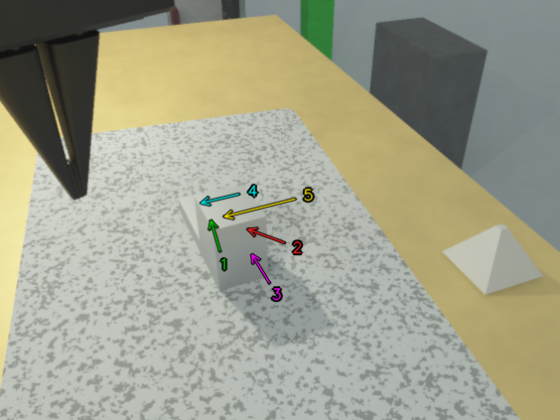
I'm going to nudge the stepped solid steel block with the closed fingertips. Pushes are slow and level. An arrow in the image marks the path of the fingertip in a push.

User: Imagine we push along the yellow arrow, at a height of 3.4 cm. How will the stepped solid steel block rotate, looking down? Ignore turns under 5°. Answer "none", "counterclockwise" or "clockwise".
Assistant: counterclockwise
